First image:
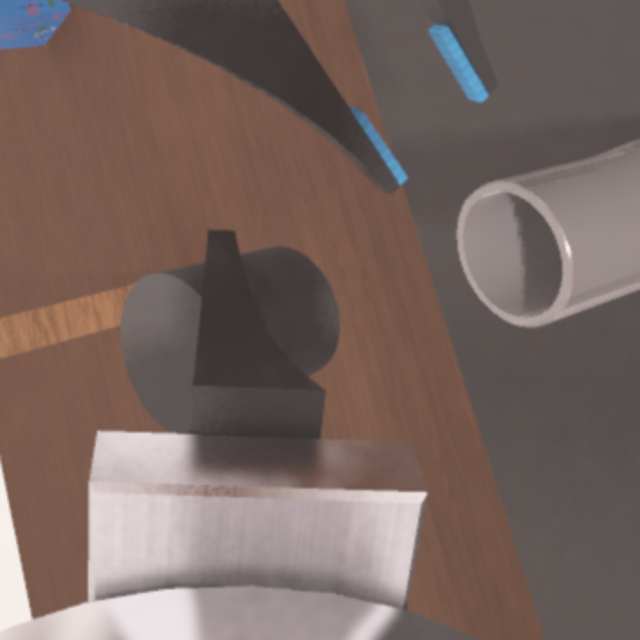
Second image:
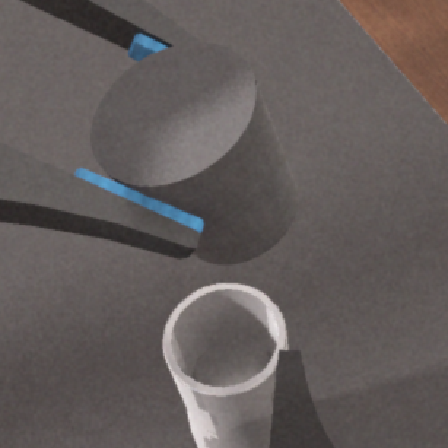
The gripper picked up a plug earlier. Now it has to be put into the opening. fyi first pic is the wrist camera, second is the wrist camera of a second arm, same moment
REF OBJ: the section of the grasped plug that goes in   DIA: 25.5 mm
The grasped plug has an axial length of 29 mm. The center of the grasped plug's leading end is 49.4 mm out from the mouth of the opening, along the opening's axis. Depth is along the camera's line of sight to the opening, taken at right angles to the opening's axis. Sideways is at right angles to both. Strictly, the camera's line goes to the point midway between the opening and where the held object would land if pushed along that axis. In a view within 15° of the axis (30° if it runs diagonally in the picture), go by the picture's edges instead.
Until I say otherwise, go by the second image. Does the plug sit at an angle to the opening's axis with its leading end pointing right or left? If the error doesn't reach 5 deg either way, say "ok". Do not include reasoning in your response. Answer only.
right
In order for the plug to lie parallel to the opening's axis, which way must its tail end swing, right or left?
right
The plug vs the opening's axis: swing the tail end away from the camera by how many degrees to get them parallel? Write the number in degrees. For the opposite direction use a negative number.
+1
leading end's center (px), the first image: [288, 309]
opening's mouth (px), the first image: [509, 254]
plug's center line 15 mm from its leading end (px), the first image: [231, 332]
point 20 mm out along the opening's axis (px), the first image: [437, 276]
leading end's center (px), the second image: [236, 207]
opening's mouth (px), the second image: [224, 336]
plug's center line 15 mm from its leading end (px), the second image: [205, 161]
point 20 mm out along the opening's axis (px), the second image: [214, 295]
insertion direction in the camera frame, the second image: [0.04, 0.55, 0.83]
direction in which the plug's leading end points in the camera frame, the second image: [0.28, 0.47, 0.83]
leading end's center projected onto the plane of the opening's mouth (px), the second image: [256, 327]
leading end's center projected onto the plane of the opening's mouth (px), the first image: [480, 252]
